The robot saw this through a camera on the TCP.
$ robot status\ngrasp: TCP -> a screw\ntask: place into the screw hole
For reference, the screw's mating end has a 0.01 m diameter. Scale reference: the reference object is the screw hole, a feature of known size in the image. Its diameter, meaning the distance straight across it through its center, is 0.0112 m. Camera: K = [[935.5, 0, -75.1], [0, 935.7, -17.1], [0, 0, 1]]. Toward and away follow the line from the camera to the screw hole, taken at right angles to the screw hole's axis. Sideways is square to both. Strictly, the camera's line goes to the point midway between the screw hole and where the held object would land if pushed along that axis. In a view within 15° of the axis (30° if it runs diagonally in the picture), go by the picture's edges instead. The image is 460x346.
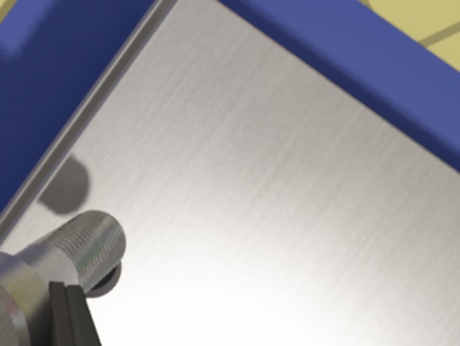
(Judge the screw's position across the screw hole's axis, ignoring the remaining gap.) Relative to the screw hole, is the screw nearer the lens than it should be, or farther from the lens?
Nearer
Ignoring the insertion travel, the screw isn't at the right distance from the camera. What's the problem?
It's too close to the camera.
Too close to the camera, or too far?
Too close.
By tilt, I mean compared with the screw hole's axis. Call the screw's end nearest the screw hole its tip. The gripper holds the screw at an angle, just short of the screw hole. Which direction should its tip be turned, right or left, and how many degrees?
Left, 22 degrees
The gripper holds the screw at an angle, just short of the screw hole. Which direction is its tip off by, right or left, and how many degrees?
Right, 22 degrees
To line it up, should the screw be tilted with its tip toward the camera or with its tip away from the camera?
Tilt it 12° with its tip toward the camera.
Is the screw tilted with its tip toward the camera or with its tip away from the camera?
It's tilted 12° with its tip away from the camera.
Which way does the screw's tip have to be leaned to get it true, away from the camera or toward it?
Toward
